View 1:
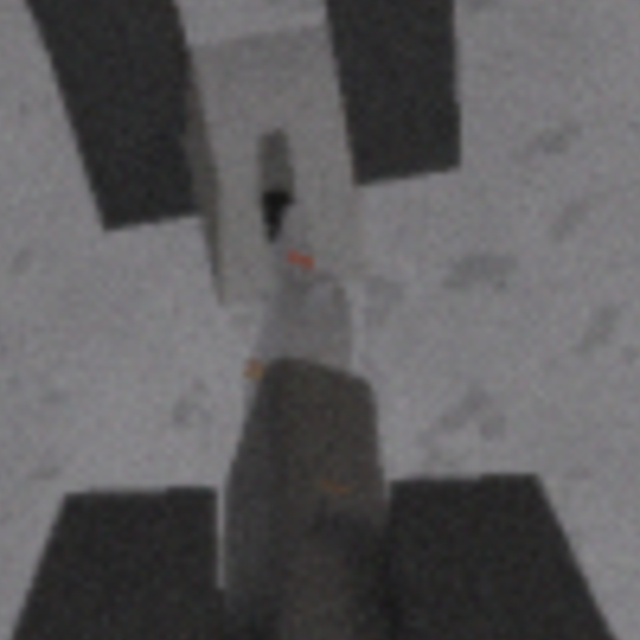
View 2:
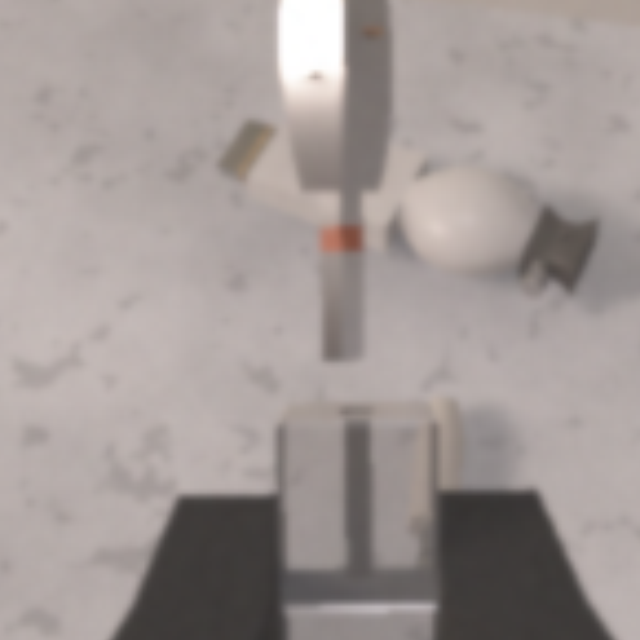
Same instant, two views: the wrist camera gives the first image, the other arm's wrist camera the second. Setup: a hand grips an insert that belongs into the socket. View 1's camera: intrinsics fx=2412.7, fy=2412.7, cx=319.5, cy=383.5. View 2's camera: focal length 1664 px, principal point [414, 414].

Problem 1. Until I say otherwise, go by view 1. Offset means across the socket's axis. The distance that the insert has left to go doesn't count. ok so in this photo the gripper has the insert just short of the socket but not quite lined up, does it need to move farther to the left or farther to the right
farther to the left
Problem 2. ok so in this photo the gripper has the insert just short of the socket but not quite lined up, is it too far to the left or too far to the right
too far to the right
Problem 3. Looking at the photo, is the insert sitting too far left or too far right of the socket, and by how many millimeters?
Too far right, 0.9 mm
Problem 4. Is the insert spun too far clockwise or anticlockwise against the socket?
clockwise
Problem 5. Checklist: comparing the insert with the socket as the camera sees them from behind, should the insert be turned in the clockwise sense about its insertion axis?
No
